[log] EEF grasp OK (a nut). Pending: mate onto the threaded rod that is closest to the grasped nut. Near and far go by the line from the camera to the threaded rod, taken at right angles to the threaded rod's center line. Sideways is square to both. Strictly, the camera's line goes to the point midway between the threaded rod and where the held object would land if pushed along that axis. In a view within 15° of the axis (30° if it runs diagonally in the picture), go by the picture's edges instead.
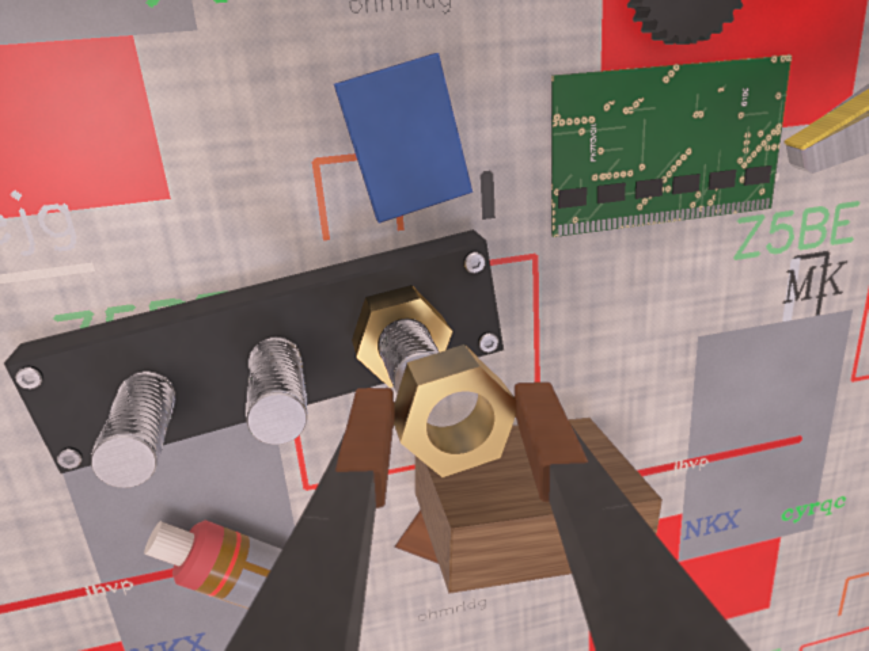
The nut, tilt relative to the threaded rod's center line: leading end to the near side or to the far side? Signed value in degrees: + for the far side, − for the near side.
1
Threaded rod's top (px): (421, 379)
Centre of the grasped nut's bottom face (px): (446, 397)
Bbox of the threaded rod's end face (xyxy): [394, 354, 447, 403]
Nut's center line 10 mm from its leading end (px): (456, 416)
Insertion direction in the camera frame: [-0.23, -0.37, 0.90]
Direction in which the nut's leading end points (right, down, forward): [-0.23, -0.35, 0.91]
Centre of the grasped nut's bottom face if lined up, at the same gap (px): (431, 399)
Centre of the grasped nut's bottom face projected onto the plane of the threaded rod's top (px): (436, 377)
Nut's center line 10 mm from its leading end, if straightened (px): (456, 416)
